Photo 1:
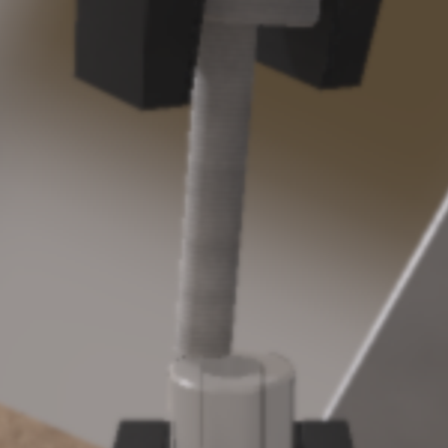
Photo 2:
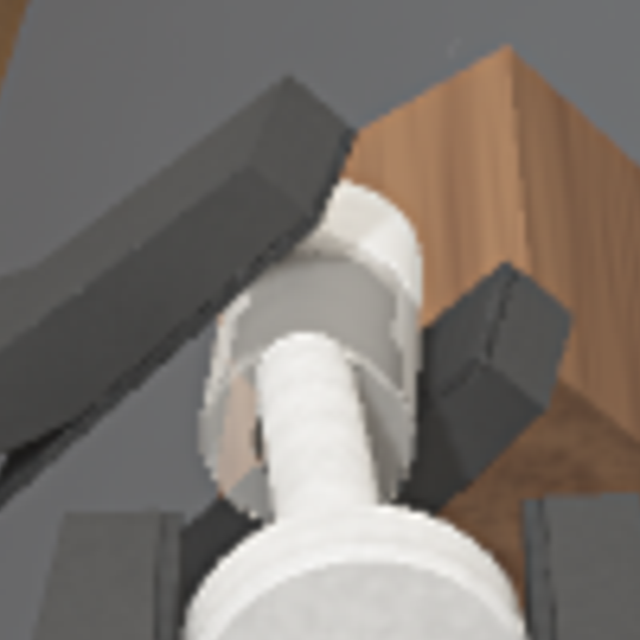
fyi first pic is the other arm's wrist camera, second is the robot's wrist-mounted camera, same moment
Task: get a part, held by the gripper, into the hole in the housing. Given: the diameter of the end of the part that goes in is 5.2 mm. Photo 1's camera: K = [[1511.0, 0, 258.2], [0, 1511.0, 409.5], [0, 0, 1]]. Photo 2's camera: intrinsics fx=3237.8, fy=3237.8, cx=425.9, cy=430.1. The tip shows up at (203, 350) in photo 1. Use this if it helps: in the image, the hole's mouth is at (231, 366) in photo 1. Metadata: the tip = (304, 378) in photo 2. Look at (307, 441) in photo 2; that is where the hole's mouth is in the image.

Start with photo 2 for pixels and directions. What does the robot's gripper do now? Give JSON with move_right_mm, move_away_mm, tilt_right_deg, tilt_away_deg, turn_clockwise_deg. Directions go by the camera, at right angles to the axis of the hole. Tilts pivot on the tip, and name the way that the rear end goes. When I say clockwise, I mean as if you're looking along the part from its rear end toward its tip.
{"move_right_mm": 0.5, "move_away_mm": 4.0, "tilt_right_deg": -7, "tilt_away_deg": 2, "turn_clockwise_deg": 0}
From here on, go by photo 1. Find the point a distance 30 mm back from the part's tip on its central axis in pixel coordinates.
(228, 17)
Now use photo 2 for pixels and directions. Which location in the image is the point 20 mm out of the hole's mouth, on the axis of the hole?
(285, 626)
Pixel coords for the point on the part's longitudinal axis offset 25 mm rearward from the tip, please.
(343, 602)
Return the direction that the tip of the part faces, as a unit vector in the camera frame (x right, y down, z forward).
[-0.11, -0.43, 0.90]
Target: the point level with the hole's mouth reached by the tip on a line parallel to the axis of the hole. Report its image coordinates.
(305, 374)
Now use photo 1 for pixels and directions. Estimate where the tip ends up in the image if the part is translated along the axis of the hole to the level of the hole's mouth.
(203, 355)
